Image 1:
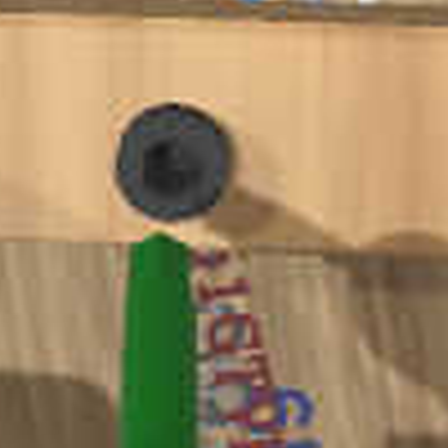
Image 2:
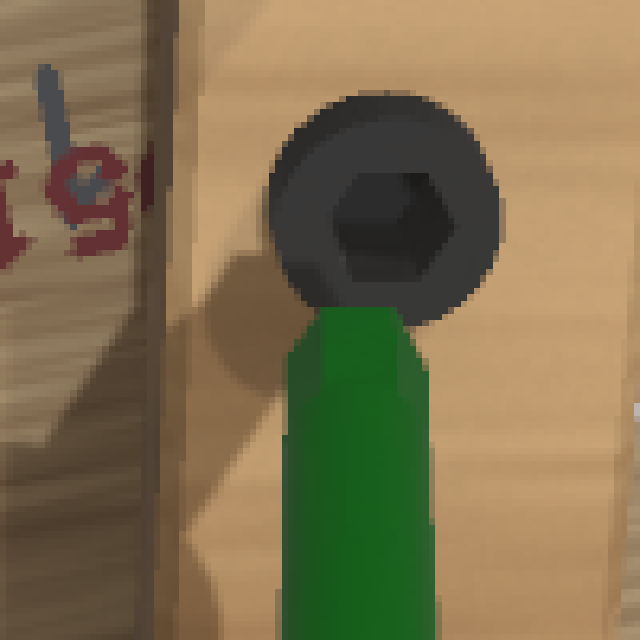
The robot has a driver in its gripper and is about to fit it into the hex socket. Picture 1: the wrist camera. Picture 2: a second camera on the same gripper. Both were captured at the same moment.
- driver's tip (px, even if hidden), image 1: [159, 260]
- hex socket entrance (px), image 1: [171, 169]
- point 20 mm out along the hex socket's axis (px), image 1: [159, 226]
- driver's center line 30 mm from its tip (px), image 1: [159, 404]
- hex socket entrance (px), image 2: [389, 226]
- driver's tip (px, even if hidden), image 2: [355, 357]
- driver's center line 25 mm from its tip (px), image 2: [358, 599]
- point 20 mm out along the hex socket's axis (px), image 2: [440, 368]
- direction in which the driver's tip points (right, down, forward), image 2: [0.00, -0.41, 0.91]
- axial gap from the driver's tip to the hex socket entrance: 18.5 mm
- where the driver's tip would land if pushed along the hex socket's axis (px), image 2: [314, 226]
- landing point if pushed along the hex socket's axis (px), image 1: [170, 204]

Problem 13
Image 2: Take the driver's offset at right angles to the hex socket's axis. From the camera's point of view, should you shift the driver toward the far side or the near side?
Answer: The far side

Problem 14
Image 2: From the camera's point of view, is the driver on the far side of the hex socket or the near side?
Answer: The near side

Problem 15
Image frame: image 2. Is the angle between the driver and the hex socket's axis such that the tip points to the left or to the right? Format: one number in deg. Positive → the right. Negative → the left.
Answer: 8.0

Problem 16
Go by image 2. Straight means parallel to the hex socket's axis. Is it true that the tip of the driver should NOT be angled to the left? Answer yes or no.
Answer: no

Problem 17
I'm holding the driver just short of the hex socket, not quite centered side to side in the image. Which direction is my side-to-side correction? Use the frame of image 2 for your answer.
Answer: Rightward.

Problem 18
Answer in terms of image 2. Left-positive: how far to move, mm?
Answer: -4.2 mm

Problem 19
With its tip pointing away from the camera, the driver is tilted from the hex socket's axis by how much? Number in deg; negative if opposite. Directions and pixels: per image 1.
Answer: -6.3

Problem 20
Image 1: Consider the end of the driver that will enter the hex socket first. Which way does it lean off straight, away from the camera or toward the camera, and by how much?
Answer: Toward the camera, 6.3°
